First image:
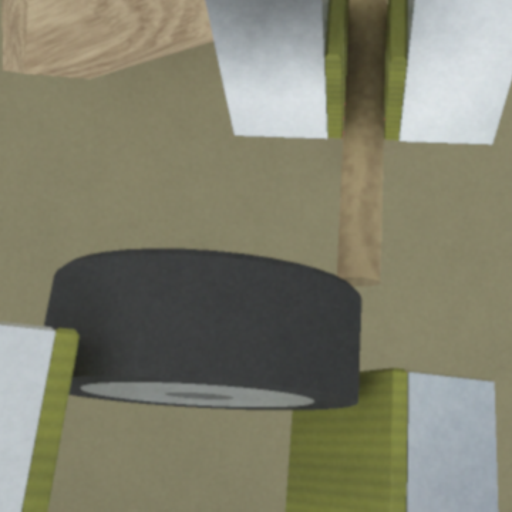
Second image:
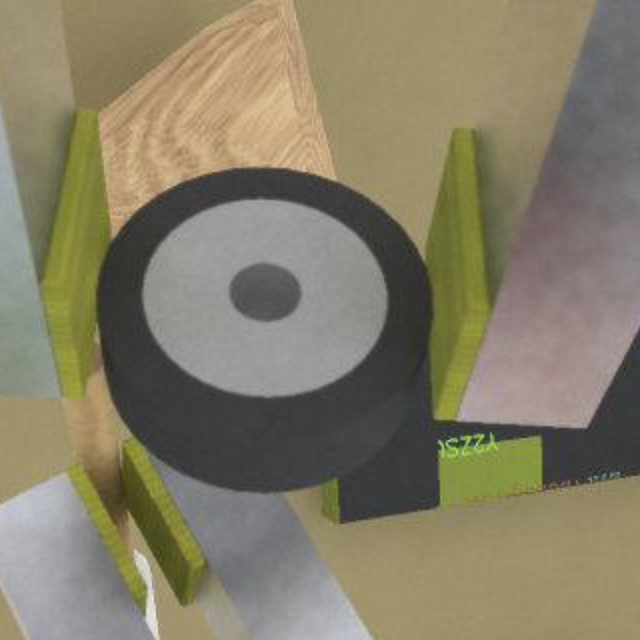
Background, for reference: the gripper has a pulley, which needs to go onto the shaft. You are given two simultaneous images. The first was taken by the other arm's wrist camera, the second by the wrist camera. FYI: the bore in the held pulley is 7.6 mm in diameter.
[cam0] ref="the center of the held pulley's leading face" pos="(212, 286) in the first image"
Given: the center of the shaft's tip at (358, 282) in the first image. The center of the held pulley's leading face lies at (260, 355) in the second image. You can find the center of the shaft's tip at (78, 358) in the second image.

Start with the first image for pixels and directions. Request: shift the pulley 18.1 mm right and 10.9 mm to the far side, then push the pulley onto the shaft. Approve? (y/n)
Yes. It's already straight, so go ahead.
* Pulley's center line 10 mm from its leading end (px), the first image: (202, 375)
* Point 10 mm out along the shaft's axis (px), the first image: (355, 360)
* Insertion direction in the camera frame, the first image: [0.03, -0.91, 0.42]
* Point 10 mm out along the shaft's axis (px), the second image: (69, 307)
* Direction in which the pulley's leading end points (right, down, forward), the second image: [-0.03, 0.56, 0.83]
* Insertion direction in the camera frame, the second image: [-0.02, 0.57, 0.82]
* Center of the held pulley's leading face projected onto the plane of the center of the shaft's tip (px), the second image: (259, 373)
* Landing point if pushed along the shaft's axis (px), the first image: (216, 254)
